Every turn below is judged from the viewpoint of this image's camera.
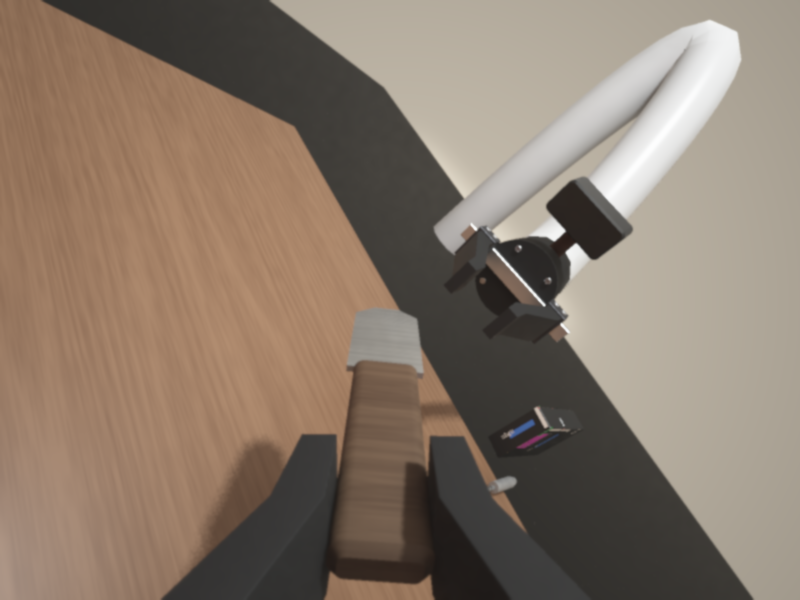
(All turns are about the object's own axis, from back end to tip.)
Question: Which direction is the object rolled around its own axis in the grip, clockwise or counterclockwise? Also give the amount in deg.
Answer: clockwise, 5.6°
